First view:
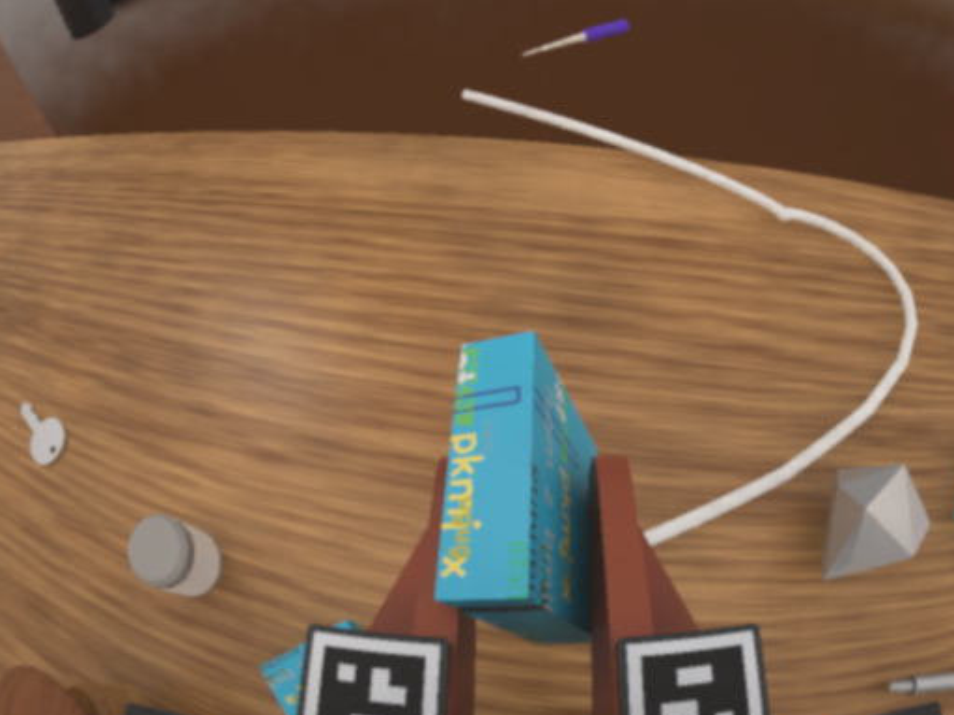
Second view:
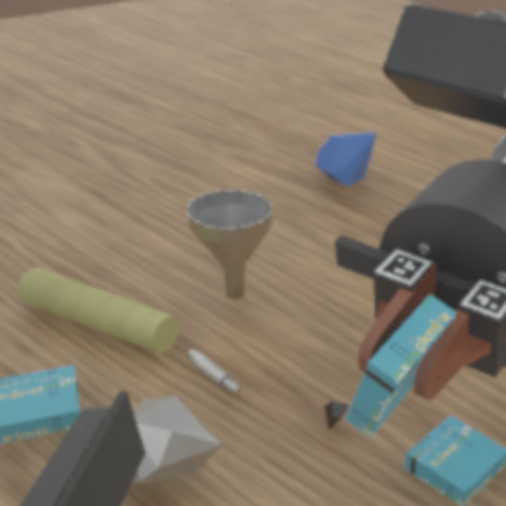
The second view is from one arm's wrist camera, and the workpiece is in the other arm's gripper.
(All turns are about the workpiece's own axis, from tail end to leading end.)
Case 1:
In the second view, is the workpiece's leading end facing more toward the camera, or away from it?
Toward
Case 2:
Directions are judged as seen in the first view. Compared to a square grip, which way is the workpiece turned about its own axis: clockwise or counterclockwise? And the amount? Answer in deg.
Counterclockwise, 19 deg
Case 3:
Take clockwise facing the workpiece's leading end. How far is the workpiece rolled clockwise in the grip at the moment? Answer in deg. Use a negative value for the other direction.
+19
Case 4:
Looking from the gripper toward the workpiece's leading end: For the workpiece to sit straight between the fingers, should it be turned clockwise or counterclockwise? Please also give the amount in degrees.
Clockwise, 19 deg
